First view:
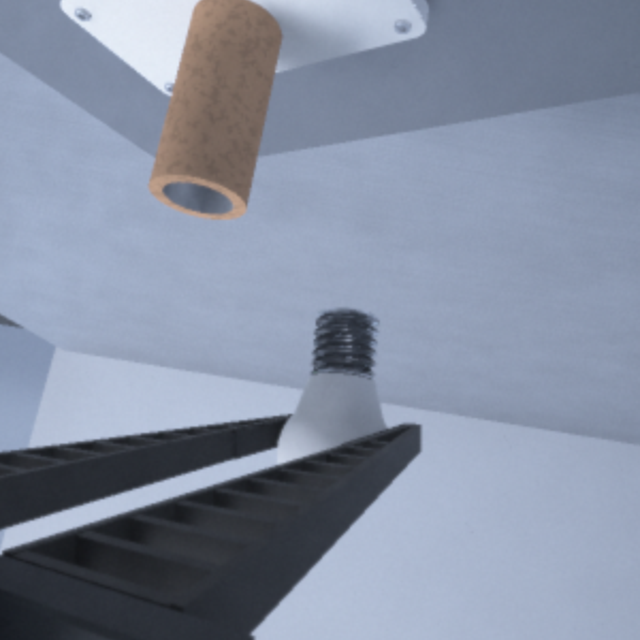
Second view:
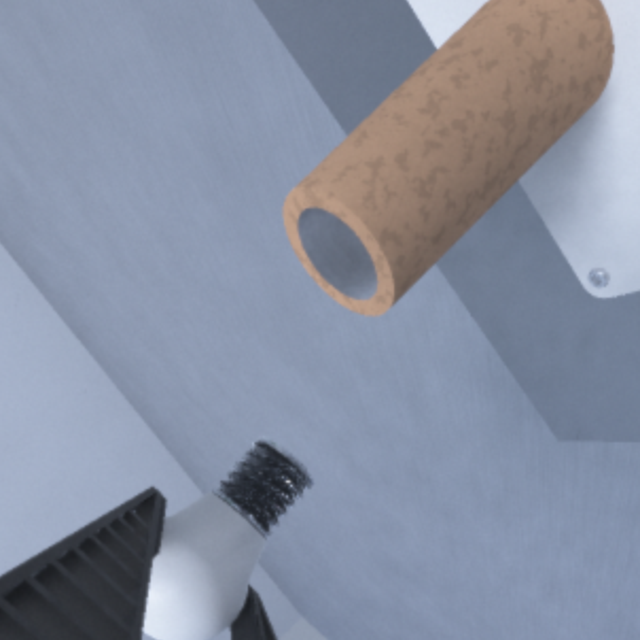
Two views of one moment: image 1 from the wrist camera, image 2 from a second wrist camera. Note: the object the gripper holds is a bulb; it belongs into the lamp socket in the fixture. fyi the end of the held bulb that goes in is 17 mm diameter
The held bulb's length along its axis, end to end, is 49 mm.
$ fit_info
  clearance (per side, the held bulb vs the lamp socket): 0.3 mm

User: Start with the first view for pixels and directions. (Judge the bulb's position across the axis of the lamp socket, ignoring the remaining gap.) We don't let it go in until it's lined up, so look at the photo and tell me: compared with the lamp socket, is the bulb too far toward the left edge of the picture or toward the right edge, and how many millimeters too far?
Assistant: Toward the right edge, 42.7 mm
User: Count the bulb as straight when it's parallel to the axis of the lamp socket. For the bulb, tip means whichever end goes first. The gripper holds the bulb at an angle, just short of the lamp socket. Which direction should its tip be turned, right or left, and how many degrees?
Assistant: Right, 3 degrees
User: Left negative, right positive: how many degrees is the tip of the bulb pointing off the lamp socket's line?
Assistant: -3°
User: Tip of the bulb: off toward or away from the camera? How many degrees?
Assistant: Away, 3°
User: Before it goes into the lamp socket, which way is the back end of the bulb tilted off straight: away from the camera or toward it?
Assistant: The back end is tilted 3° toward the camera.
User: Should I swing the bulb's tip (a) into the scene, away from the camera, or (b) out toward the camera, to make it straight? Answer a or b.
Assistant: b
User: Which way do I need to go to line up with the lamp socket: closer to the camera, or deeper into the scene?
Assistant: Closer to the camera.
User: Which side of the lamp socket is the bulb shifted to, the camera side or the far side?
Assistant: The far side, 7.8 mm.
